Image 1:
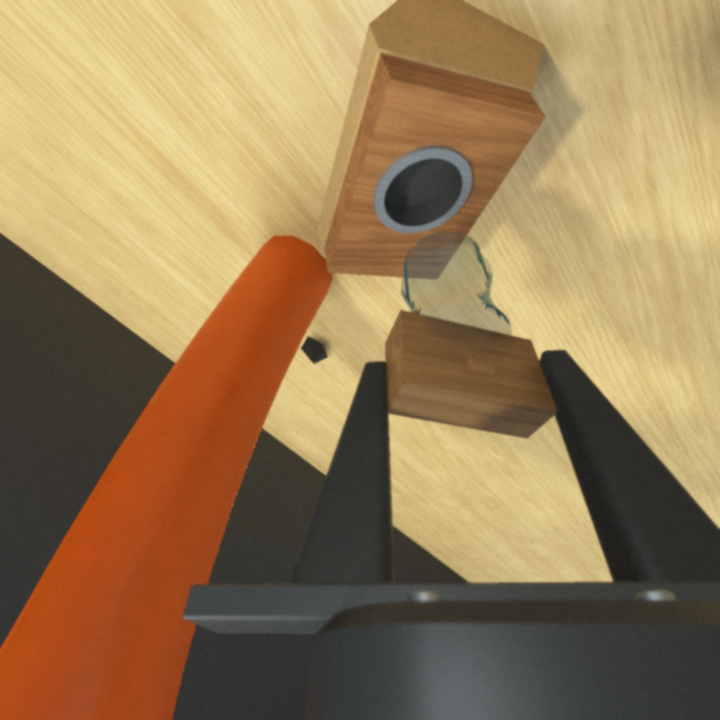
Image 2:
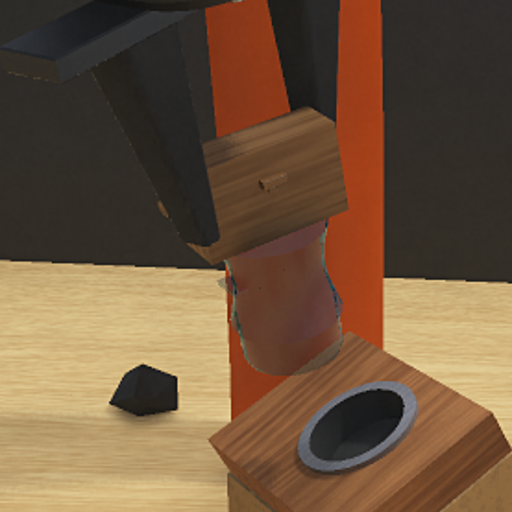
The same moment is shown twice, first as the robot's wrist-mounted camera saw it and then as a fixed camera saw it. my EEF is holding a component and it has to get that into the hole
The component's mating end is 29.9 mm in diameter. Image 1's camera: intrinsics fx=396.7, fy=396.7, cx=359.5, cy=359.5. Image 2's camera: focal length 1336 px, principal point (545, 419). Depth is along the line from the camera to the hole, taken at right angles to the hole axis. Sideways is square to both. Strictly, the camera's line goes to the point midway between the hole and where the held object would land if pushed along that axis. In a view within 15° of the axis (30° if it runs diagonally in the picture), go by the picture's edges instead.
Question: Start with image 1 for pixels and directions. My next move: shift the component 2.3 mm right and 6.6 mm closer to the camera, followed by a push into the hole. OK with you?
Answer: Not yet. Swing the component's rear end 5° right and 17° farther from the camera, pivoting on its leading end. Then make that move, and guide it straight in.
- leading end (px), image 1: (441, 264)
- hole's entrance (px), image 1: (423, 195)
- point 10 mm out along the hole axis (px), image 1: (429, 212)
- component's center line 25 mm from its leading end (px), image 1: (450, 306)
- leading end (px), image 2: (294, 348)
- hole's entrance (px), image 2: (356, 424)
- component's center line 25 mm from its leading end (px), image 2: (280, 278)
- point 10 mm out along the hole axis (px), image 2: (342, 401)
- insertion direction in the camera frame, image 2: [0.35, 0.72, 0.60]
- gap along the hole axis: 31.2 mm
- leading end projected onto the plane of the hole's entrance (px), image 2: (340, 422)
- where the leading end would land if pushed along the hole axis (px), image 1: (421, 209)
